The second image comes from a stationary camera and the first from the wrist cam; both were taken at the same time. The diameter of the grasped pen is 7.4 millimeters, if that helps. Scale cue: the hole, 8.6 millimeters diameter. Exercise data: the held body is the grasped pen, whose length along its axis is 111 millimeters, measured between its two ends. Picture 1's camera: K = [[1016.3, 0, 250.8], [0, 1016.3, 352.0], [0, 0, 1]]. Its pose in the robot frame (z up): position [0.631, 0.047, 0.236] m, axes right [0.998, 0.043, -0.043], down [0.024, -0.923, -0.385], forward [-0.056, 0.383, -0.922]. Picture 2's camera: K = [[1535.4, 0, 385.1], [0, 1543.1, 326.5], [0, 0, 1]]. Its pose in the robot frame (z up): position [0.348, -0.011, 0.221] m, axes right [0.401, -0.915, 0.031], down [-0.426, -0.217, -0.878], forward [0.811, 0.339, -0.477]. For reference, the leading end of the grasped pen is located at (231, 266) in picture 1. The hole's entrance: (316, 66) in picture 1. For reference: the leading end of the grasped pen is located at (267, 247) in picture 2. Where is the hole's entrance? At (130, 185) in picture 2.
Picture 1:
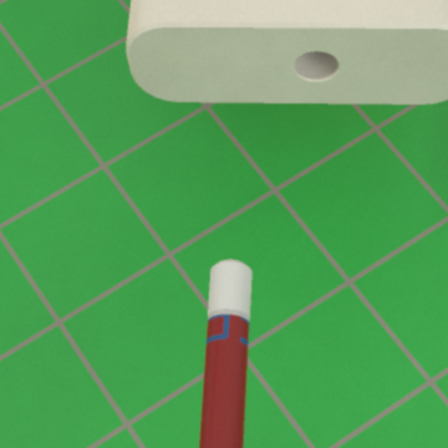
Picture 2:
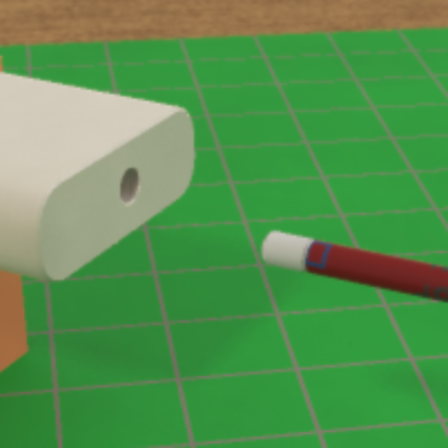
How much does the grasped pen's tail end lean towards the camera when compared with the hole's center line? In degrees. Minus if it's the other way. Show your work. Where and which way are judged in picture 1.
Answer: Leading end at (231, 266)
30 mm back along its center line: (222, 426)
If it were straight, that would be at (222, 427)
The difference has a component of 0.8 px closer to the camera
At about 1.91 px/mm, that's 0.8 / 1.91 = 0.4 mm
Its tail end leans asin(0.4 / 30) = 1° that way, so its leading end points farther from the camera
Final answer: 1

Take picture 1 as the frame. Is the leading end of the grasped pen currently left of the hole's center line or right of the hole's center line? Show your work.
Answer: Leading end at (231, 266), hole at (316, 66)
Gap along the axis ≈ 43.7 mm
Pushed straight in, it lands at (243, 66)
Its miss has a component of 73.2 px left
Scale that way ≈ 5.15 px/mm
Offset = 73.2 / 5.15 = 14.2 mm
Final answer: Left

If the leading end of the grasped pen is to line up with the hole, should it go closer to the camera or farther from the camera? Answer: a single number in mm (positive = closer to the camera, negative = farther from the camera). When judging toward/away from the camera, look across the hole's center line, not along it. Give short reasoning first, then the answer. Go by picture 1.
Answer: Picture 1: leading end at (231, 266), hole at (316, 66)
Picture 2: leading end at (267, 247), hole at (130, 185)
Let g be the gap along the axis, d the offset away from picture 1's camera, and s the offset to the right in picture 1
s ≈ -14.2 mm
In picture 1 it looks 34.4 mm out along the axis: 0.78 g + 0.62 d + 0.03 s = 34.4
In picture 2 it looks 6.7 mm across the axis (down is positive): 0.91 d - 0.42 s = 6.7
Solving: g = 44.0 mm, d = 0.8 mm
Final answer: 0.8
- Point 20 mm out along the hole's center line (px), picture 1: (314, 154)
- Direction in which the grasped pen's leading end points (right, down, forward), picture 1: [0.04, -0.92, 0.40]
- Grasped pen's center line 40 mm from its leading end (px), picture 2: (437, 282)
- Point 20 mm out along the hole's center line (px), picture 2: (204, 201)
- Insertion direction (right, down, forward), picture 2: [-0.92, -0.22, 0.34]
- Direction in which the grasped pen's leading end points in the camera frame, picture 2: [-0.92, -0.20, 0.35]
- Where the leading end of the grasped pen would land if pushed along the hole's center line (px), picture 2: (97, 208)

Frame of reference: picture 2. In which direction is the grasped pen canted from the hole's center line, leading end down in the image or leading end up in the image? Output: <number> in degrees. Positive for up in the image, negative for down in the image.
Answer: -1

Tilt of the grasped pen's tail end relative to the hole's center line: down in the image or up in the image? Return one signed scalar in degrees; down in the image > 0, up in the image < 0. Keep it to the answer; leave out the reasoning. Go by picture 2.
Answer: -1
